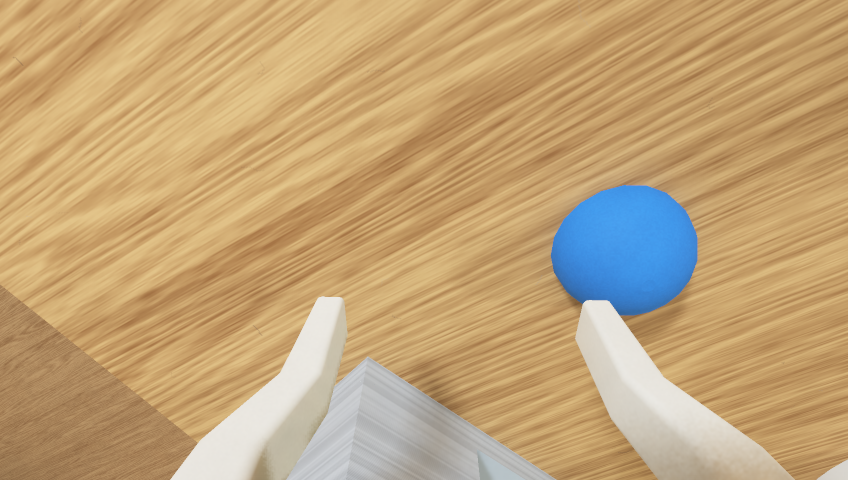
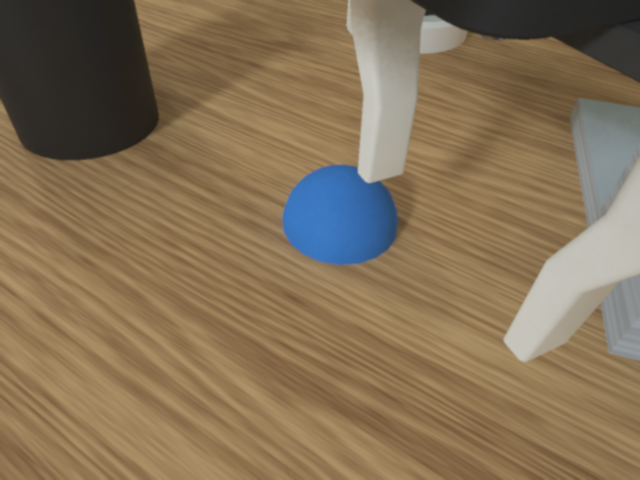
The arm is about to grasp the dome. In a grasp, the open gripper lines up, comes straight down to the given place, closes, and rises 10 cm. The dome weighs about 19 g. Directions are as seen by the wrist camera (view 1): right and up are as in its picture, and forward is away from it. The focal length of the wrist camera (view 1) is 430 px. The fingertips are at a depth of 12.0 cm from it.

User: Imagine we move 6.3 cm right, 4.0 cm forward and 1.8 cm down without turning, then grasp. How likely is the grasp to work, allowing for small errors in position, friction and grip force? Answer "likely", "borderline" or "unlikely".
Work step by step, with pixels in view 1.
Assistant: Open fingertips: (535, 346) and (710, 348)
Their height above the table: 1.6 cm
Way in: clear.
Between the pads: nothing. They close 0.8 cm to the side of it.
Answer: unlikely

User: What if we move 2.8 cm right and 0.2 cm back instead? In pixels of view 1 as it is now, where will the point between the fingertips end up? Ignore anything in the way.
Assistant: (563, 321)

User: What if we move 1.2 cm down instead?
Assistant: (462, 364)

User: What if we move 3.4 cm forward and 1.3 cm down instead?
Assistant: (453, 340)

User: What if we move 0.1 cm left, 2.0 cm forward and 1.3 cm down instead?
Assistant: (453, 348)
